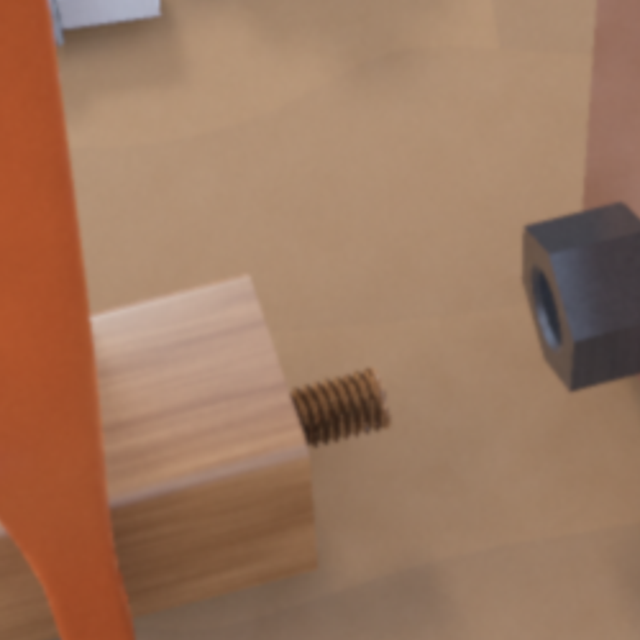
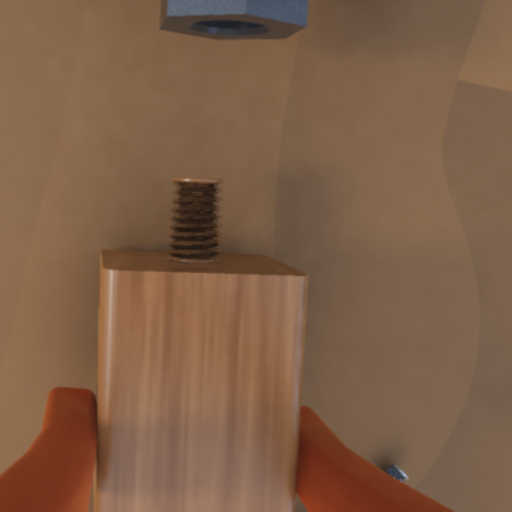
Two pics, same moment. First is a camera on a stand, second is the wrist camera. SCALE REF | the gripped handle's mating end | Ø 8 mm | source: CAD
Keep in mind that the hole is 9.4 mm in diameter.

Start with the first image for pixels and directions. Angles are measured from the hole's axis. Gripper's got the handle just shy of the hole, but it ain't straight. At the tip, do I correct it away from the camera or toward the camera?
Toward
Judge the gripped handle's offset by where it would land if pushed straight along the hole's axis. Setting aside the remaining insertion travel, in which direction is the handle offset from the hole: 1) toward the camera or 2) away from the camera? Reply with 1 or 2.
2
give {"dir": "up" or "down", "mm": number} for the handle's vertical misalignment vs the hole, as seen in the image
{"dir": "down", "mm": 5.3}
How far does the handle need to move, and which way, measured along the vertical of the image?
5.3 mm toward the top
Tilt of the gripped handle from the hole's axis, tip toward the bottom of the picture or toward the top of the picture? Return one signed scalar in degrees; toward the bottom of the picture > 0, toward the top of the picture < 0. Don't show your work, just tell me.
0
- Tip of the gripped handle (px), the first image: (381, 397)
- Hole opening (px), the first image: (546, 308)
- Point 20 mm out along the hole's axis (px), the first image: (381, 351)
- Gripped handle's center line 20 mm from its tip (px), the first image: (219, 439)
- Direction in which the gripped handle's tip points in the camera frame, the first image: [0.95, -0.24, 0.19]
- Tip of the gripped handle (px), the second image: (197, 178)
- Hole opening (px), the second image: (229, 28)
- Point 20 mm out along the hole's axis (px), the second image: (219, 180)
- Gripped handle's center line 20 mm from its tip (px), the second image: (191, 313)
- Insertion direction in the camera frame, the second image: [0.06, -1.00, -0.05]
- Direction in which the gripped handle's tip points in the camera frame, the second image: [0.04, -1.00, -0.02]
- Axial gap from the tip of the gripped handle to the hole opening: 20.1 mm
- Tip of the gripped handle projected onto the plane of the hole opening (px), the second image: (206, 40)
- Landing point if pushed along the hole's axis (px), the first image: (540, 356)
